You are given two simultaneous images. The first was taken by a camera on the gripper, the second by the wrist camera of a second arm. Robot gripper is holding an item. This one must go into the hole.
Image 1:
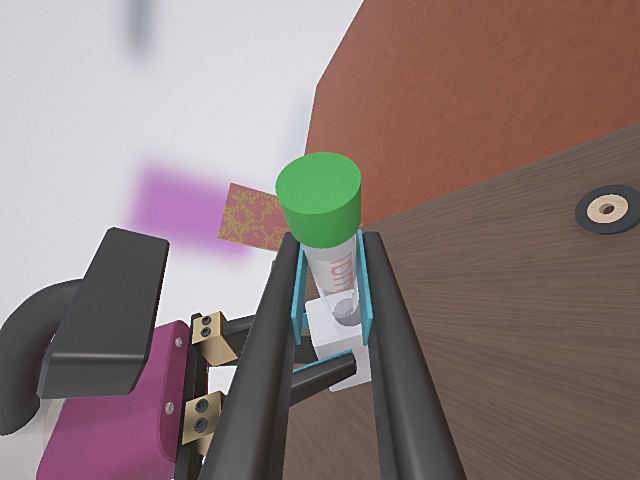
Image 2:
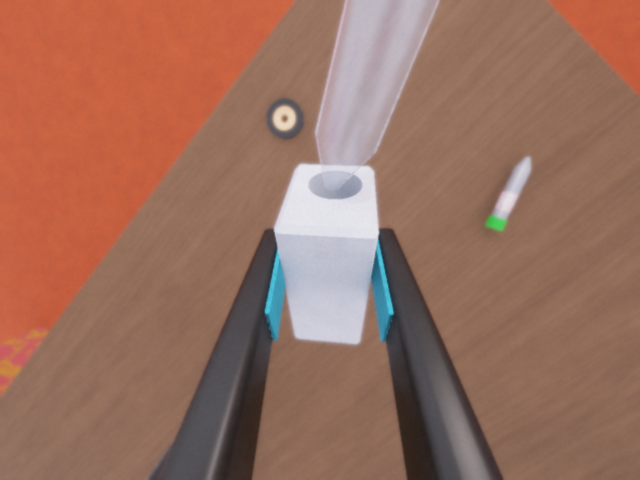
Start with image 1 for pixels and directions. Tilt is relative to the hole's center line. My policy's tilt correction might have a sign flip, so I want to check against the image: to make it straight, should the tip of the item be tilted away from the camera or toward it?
The tip should be tilted toward the camera.
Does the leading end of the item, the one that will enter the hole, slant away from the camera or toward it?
away
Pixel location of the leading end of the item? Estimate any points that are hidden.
[342, 310]
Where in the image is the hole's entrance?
[349, 311]
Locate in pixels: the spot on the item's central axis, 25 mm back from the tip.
[338, 292]
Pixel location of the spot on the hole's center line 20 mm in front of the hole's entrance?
[346, 288]
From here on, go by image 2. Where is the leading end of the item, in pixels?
[331, 186]
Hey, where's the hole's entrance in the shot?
[335, 183]
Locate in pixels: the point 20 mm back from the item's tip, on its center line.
[351, 124]
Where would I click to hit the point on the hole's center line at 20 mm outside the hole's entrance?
[336, 120]
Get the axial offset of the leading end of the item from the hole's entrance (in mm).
1.3
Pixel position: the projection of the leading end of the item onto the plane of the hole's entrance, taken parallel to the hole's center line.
[331, 190]
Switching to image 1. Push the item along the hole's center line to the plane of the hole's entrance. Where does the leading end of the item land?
[342, 312]
